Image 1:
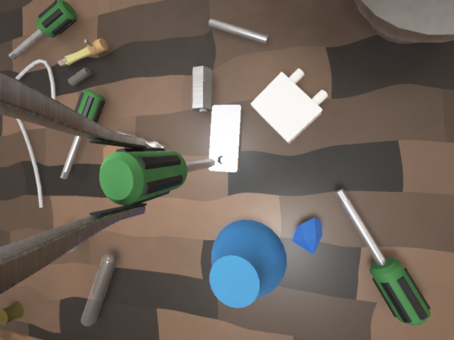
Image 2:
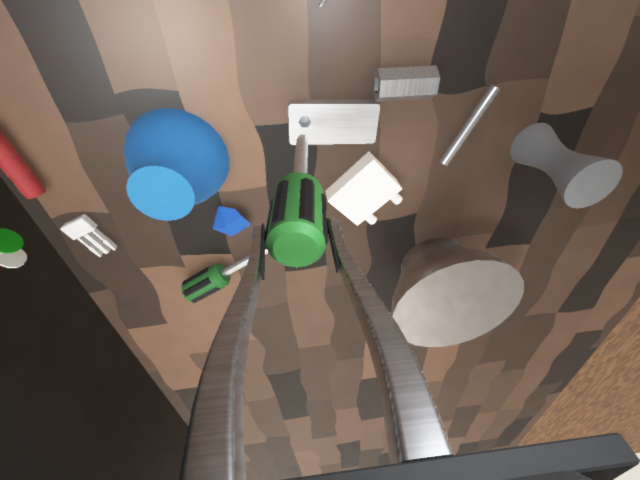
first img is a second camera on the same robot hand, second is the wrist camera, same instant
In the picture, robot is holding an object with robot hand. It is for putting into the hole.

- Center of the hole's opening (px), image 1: (221, 159)
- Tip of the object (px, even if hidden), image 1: (211, 162)
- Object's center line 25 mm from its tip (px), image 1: (200, 164)
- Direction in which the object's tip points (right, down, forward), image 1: [0.30, -0.09, 0.95]
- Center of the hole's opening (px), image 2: (304, 122)
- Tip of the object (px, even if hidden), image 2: (302, 139)
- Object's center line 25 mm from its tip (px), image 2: (301, 155)
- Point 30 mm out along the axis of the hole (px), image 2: (308, 138)
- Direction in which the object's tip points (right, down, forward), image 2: [-0.02, -0.62, 0.78]
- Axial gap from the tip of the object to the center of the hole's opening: 29 mm
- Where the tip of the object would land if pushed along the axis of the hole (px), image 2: (299, 123)
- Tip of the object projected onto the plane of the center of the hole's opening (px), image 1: (222, 163)
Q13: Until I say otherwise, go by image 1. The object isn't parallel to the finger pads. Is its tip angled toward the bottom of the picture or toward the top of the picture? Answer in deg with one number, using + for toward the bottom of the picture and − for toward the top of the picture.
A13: -5
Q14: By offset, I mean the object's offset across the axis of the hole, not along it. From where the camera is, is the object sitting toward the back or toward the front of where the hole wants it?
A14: front
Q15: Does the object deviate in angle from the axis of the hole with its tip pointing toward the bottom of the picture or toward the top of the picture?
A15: Up
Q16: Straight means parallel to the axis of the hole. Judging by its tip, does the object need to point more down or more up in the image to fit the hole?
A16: down
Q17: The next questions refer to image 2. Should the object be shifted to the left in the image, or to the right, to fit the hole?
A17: It should be shifted to the right.
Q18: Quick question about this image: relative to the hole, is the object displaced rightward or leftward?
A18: It's displaced leftward.
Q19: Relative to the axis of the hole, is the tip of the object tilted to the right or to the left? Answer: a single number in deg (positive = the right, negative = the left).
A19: 5
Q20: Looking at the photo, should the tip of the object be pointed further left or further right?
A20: It should be pointed further left.
